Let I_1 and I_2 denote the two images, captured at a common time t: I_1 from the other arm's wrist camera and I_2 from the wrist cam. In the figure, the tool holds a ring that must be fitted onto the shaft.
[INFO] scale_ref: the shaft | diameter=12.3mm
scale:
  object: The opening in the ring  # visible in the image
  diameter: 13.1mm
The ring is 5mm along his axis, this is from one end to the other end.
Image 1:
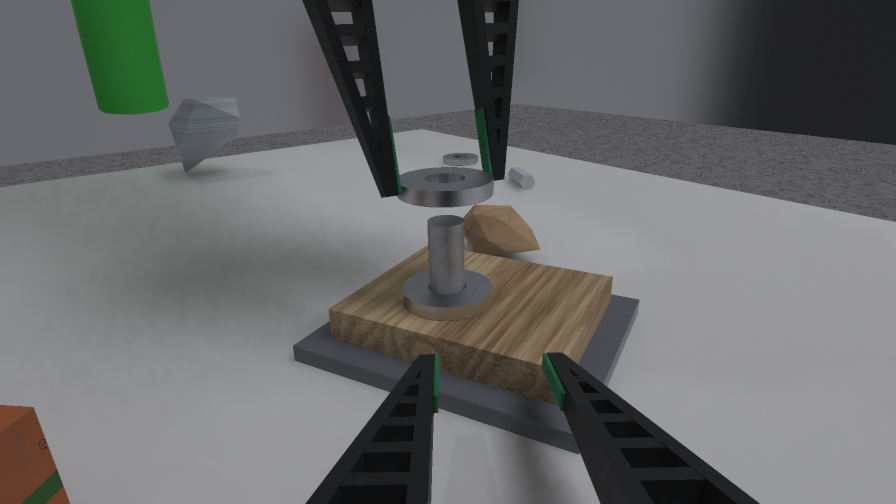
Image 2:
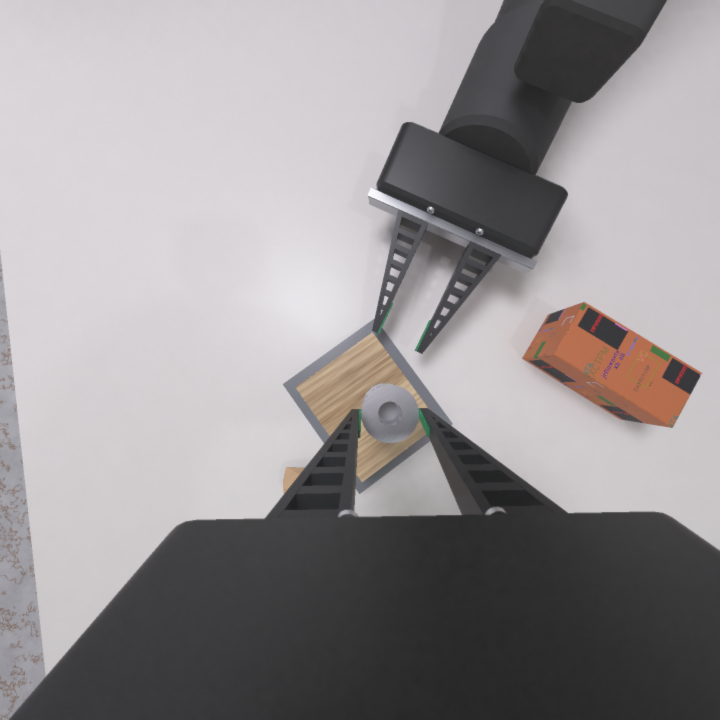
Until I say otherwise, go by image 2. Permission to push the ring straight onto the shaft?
Yes. It's lined up and straight, so push it straight on.
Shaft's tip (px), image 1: (445, 220)
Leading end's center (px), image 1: (445, 193)
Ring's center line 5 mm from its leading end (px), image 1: (444, 178)
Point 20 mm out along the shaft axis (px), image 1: (444, 160)
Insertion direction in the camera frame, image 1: [0.02, 0.93, 0.37]
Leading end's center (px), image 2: (389, 412)
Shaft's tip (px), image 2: (388, 410)
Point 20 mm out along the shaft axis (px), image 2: (391, 415)
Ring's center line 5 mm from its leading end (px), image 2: (390, 413)
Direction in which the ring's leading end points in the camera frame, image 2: [0.00, 0.07, 1.00]
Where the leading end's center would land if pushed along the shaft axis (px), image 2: (388, 410)
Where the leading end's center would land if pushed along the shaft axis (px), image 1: (445, 220)
